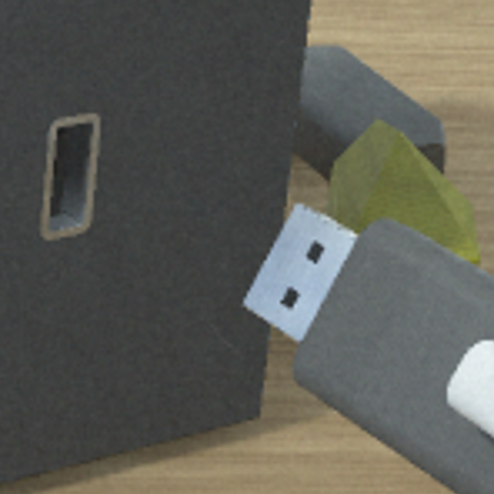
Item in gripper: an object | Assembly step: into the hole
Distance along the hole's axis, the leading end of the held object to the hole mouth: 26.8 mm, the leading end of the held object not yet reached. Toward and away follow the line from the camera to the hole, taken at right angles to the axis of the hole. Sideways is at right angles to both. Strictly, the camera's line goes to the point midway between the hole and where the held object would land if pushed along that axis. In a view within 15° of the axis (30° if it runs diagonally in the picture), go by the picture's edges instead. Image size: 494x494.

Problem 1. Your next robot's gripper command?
Twist the object 28° counterclockwise, as seen from its back end. Move the object 5 mm down in the image and 7 mm toward the camera. Then push it straight in.
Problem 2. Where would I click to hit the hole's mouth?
(70, 176)
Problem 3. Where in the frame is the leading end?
(281, 258)
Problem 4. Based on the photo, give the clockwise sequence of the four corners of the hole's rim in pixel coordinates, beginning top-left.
(56, 127), (93, 120), (83, 225), (47, 232)
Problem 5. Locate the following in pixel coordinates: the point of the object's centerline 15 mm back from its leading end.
(375, 319)
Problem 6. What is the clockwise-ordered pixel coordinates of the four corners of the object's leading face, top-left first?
(295, 201), (323, 213), (268, 315), (240, 304)
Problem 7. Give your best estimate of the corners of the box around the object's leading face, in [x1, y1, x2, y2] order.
[240, 201, 323, 315]
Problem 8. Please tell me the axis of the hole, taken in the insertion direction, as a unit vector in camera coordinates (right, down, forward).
[-0.57, -0.37, 0.73]
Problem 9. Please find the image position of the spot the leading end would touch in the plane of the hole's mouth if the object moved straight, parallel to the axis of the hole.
(131, 164)
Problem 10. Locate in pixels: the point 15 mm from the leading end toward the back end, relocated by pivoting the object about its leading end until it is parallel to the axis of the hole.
(375, 317)
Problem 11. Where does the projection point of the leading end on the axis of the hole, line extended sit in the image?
(218, 273)
